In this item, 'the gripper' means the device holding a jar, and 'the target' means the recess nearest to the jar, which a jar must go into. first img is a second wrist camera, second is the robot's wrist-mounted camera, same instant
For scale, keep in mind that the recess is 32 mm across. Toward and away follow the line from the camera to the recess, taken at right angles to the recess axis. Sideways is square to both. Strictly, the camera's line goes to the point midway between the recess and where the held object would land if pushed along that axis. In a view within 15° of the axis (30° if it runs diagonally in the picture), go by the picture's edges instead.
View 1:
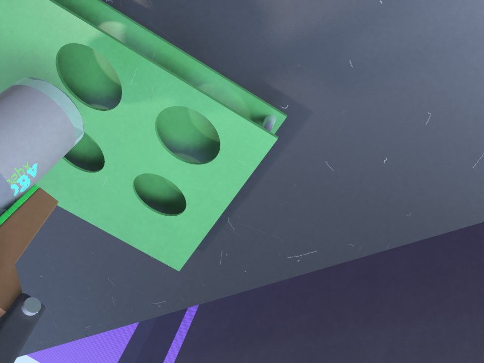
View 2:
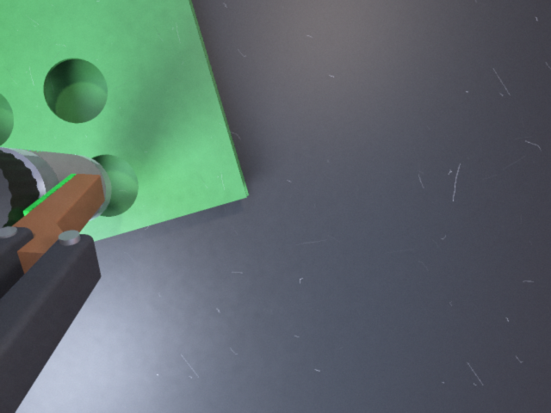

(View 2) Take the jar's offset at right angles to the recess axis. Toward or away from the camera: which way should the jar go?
Toward the camera
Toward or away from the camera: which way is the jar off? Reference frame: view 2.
Away from the camera
